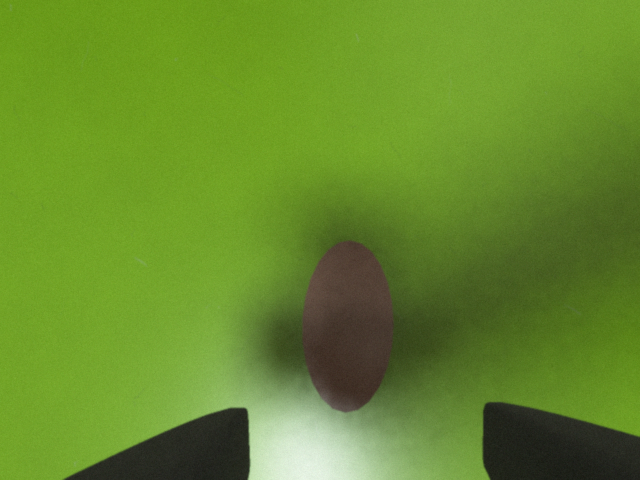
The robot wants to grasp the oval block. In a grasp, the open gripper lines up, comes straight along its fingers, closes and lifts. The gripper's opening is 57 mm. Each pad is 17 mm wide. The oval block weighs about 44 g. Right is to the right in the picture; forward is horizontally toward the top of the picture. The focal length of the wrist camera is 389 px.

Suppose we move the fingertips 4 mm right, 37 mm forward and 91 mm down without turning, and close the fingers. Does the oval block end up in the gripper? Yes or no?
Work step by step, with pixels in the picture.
Open fingertips: (295, 313) and (410, 311)
Their height above the table: 10 mm
Way in: clear.
The fingers overlap it by 13 mm from their tips.
Width at the pads: 42 mm
Once gripped, the pads press on it head-on.
Weight: about 44 g
Center of mass: (346, 322)
The pads can hold that.
Answer: Yes

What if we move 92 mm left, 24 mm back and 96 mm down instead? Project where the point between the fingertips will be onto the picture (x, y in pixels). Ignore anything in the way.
(149, 447)
